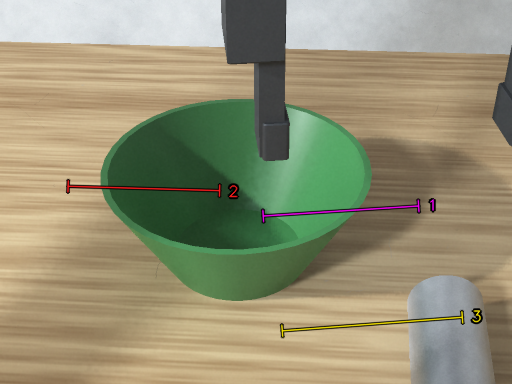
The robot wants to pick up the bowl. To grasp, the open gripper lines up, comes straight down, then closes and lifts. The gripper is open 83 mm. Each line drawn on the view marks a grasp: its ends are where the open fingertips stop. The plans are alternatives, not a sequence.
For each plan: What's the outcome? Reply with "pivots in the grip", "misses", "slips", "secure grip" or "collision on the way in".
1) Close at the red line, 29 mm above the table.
pivots in the grip
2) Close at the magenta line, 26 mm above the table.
pivots in the grip
